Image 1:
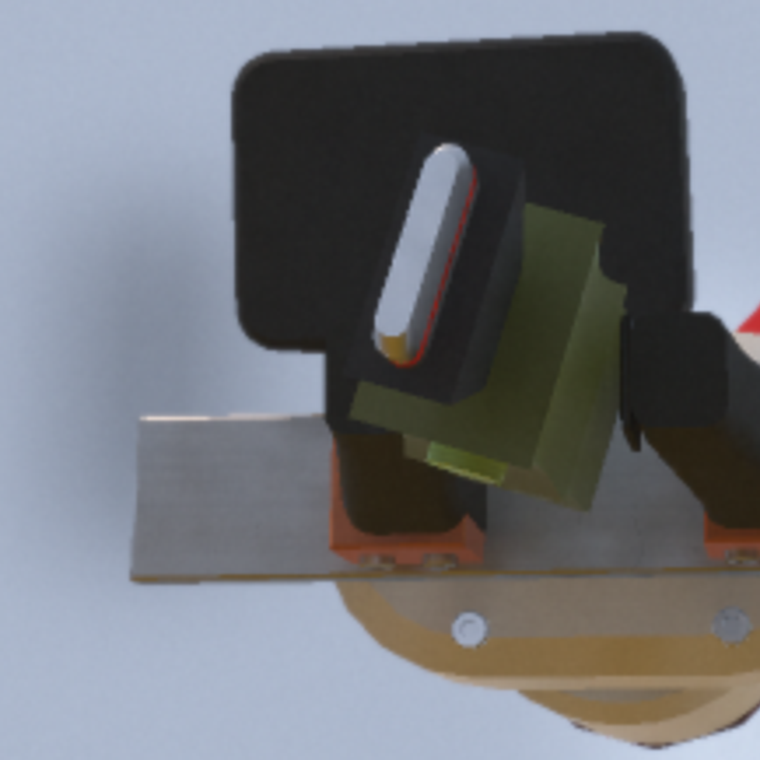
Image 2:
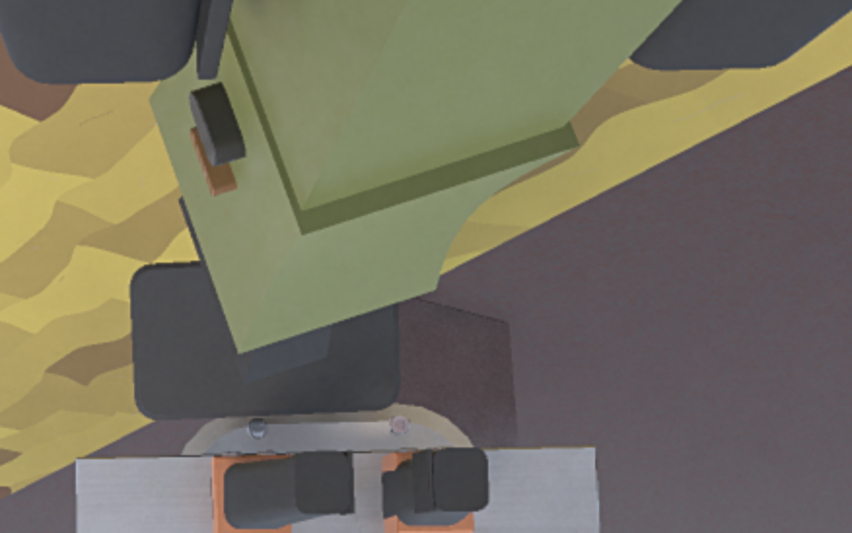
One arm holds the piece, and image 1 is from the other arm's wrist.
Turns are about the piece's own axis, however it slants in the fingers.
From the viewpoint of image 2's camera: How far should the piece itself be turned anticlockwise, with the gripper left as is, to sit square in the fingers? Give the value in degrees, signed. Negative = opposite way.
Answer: -17
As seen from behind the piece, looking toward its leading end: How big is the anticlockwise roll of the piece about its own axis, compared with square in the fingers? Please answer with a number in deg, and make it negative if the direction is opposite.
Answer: 17
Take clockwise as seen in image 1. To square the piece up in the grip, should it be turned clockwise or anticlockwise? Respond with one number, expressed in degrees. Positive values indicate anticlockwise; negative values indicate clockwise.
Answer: 17
